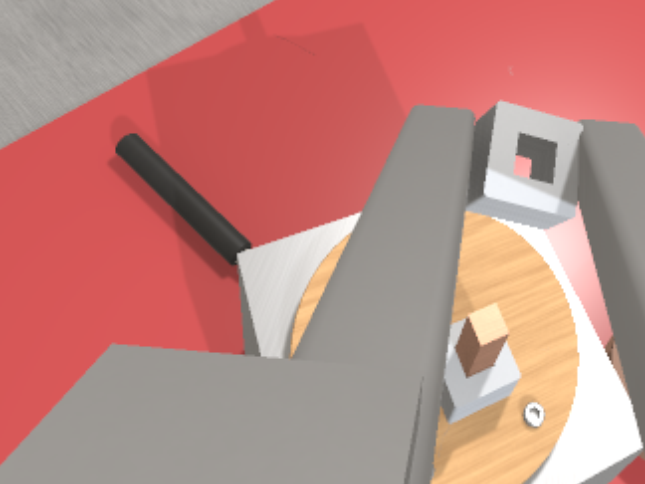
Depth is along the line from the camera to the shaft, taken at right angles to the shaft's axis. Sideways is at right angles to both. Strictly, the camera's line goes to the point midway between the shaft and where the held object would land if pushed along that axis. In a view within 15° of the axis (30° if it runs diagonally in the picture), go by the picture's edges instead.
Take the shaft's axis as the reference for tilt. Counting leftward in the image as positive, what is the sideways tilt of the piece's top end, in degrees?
-15°
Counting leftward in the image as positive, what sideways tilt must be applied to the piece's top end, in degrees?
15°
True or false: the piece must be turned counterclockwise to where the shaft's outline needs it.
True
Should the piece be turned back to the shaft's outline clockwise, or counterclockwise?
counterclockwise
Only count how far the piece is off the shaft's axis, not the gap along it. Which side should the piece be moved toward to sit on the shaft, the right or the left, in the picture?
right
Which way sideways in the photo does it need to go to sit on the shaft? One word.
right
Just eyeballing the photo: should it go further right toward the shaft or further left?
It should go further right.
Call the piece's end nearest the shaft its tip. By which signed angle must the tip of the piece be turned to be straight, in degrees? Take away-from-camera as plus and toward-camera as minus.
-11°
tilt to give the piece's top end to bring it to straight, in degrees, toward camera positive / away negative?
-11°
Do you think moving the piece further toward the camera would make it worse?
No
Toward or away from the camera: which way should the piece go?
Toward the camera
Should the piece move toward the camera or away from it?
toward
